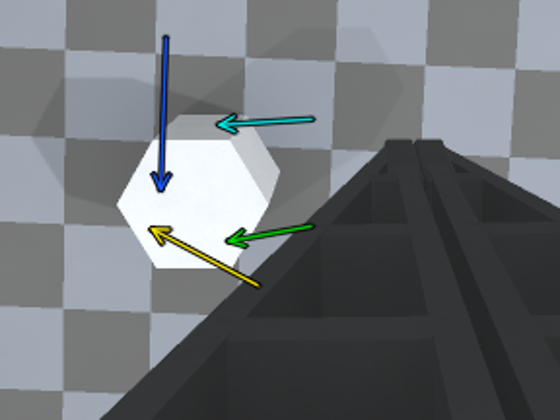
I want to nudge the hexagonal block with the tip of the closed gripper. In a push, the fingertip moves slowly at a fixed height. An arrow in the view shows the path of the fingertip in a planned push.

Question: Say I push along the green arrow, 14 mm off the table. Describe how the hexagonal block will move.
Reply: It slides, and turns clockwise by about 30° (seen from above).

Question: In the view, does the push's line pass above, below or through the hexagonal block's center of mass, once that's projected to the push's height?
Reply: Below it

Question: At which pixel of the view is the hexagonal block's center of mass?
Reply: [203, 186]

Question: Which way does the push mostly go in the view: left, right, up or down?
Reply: left

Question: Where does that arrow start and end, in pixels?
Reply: From [311, 226] to [228, 241]
